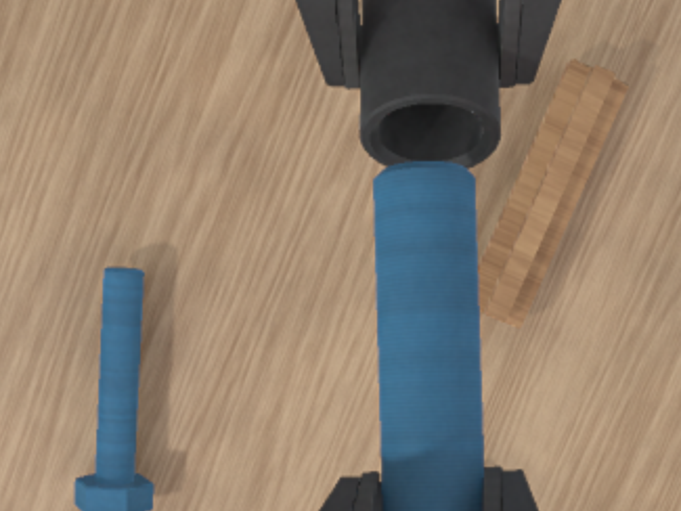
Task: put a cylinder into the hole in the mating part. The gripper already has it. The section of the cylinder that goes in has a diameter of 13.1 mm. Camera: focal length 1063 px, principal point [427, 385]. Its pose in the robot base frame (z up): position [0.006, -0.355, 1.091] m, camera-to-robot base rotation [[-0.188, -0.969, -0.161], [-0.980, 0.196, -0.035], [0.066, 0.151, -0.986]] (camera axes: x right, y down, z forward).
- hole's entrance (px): [430, 139]
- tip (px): [423, 171]
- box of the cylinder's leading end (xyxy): [381, 161, 466, 182]
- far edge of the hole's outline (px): [430, 168]
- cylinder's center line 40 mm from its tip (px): [433, 485]
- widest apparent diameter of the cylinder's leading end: 86 px
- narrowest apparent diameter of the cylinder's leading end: 21 px
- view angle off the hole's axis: 56°
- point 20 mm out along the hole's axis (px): [431, 272]
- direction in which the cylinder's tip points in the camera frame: [-0.03, -1.00, 0.04]
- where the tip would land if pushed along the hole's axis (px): [423, 118]
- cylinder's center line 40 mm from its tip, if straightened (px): [426, 473]
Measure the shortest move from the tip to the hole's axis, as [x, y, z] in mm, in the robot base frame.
[-2.6, -0.7, -4.3]
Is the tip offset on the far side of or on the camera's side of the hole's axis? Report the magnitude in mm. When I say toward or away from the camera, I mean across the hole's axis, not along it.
camera's side, 5 mm
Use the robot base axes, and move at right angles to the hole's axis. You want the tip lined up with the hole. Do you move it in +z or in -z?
-z
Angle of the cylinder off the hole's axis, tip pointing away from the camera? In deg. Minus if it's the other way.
-18
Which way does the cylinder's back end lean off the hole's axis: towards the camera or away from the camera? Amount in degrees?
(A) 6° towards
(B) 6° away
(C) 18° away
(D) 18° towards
C
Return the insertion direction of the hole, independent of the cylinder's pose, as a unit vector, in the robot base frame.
[0.85, -0.19, -0.49]
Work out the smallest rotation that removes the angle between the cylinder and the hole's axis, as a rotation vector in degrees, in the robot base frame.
[3, 18, -2]
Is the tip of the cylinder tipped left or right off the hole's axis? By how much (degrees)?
left, 1°
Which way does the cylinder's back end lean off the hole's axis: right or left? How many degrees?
right, 1°
